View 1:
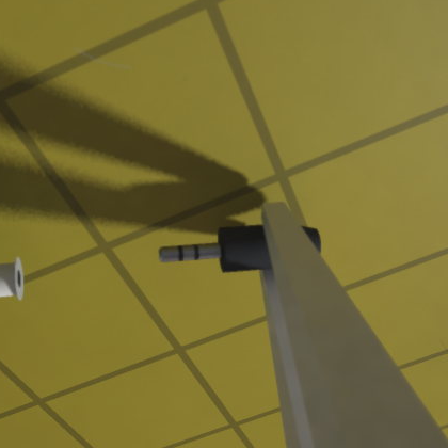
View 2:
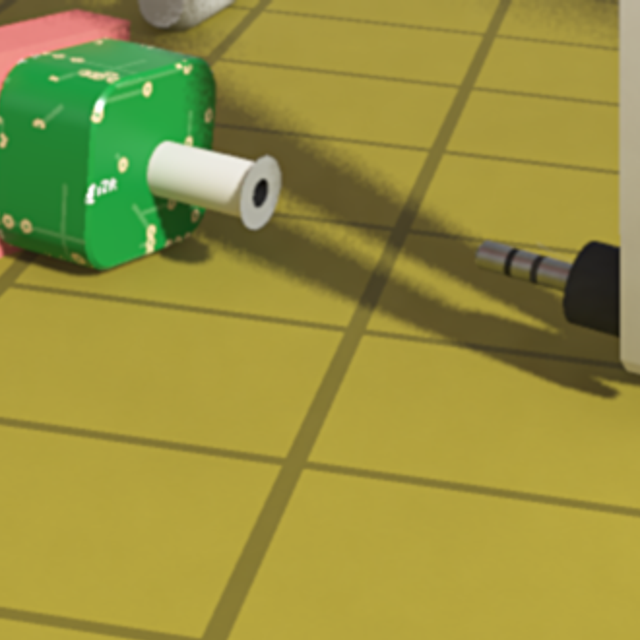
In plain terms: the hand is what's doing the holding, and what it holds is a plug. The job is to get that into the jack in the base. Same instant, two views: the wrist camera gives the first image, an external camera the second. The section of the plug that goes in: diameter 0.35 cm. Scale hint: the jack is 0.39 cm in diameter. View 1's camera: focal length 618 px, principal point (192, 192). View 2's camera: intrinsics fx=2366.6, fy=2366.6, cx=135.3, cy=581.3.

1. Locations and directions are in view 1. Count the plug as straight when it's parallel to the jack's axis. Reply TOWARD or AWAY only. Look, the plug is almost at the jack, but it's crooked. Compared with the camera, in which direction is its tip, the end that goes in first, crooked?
TOWARD

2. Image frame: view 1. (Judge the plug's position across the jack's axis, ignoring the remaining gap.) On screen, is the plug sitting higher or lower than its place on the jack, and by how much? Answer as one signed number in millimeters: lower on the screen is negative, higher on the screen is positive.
+2.2 mm

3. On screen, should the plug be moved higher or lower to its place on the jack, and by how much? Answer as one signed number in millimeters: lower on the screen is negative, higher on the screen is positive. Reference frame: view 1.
-2.2 mm

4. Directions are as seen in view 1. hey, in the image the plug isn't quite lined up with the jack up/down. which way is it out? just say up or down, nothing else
up
